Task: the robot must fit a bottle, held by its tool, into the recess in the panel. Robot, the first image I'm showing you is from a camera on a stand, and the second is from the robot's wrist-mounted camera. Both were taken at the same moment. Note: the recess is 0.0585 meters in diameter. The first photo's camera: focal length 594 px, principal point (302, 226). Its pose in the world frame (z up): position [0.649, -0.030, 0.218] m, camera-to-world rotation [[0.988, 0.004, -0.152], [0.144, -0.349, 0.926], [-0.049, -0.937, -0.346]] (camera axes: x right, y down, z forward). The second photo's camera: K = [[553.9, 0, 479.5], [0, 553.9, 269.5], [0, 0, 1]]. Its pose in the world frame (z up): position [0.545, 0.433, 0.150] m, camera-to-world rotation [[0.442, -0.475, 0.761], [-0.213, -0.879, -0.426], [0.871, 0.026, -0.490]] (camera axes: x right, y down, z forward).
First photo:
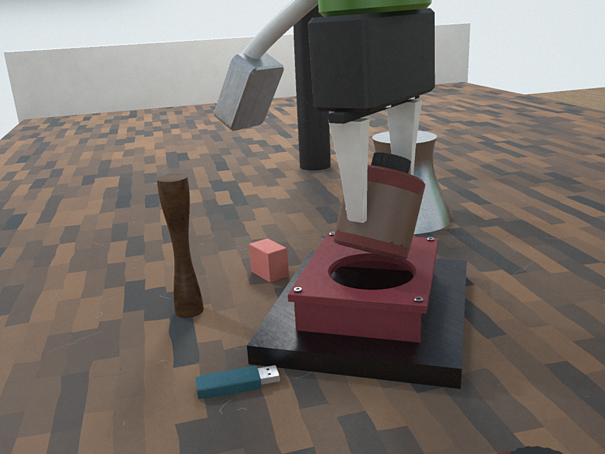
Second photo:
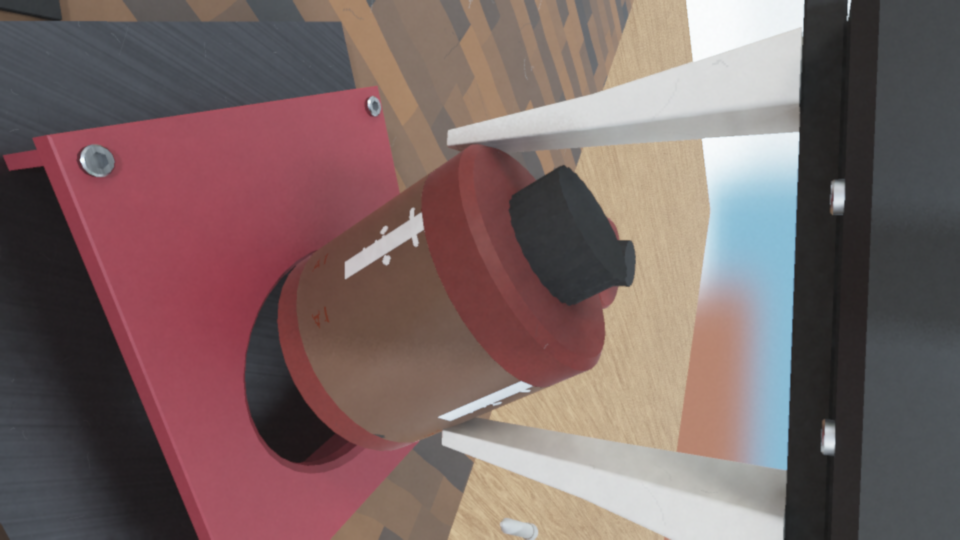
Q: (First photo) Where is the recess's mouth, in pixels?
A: (371, 270)
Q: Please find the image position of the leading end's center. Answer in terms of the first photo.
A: (369, 251)
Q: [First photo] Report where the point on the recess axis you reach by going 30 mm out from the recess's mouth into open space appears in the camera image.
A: (371, 230)
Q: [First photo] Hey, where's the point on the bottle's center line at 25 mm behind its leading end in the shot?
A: (377, 217)
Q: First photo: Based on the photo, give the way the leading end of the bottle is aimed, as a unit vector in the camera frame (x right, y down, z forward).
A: [-0.24, 0.97, -0.03]
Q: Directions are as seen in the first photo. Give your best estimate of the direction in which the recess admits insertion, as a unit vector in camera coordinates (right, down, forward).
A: [0.05, 0.94, 0.35]
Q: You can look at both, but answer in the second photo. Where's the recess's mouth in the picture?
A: (339, 357)
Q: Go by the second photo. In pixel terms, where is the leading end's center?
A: (362, 348)
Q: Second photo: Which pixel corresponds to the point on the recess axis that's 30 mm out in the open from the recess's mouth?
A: (428, 369)
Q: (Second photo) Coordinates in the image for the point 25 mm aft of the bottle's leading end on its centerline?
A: (434, 308)
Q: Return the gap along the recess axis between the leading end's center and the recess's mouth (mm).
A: 11.8
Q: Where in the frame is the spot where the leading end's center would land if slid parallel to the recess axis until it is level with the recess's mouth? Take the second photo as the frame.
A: (328, 344)
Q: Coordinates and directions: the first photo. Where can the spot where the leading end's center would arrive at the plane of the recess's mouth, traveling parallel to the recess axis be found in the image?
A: (369, 266)
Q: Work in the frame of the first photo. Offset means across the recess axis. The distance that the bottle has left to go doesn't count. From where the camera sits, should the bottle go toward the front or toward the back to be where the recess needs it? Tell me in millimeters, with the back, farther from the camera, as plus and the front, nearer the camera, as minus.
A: -5.7 mm
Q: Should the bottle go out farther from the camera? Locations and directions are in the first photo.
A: No
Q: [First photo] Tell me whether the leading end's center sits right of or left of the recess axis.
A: Left
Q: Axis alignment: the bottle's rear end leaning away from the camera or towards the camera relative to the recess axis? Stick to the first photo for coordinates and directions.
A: Away
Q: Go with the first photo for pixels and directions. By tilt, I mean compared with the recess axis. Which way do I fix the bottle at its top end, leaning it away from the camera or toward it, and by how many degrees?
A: Toward the camera, 24°
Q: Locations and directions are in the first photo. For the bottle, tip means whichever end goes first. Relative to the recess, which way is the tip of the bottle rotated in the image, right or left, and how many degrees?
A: Left, 14 degrees
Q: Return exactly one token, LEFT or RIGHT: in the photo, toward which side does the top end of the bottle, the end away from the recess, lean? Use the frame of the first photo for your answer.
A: RIGHT
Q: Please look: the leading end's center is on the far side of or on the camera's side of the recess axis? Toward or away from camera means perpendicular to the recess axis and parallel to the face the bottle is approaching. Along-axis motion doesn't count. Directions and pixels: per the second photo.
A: Camera's side
